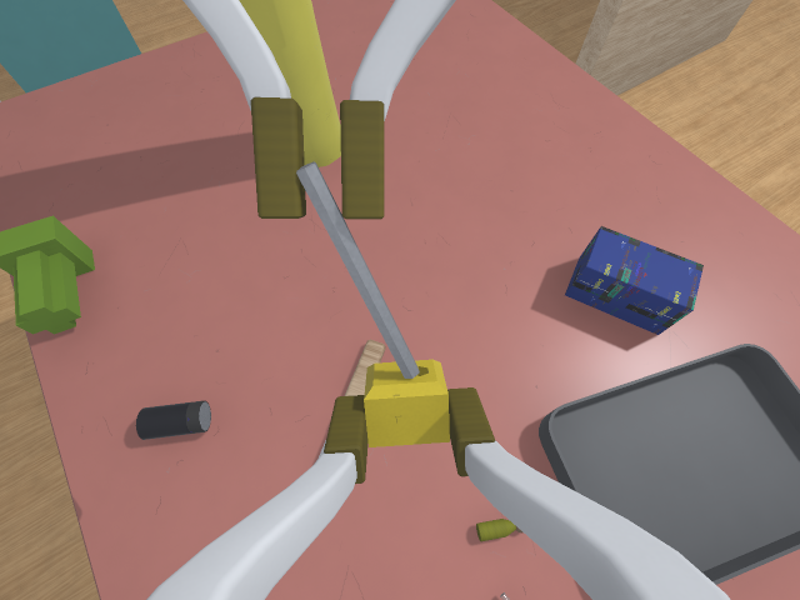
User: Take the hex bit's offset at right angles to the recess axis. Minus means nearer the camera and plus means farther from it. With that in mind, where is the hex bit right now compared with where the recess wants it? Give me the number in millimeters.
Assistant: -3 mm
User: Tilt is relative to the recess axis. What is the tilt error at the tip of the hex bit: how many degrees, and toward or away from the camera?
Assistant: 10° away from the camera
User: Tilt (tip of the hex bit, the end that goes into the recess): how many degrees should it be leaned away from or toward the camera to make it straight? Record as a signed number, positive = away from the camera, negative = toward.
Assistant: -10°
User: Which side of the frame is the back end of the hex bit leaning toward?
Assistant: Left
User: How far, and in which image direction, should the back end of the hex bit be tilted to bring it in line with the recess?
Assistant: 19° to the right
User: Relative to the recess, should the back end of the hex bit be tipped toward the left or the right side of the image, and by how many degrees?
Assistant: Toward the right side, 19 degrees
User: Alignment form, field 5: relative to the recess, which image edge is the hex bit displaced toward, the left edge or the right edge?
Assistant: Left edge
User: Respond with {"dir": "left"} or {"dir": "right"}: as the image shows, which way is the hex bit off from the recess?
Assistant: {"dir": "left"}
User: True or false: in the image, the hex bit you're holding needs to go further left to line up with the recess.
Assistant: False
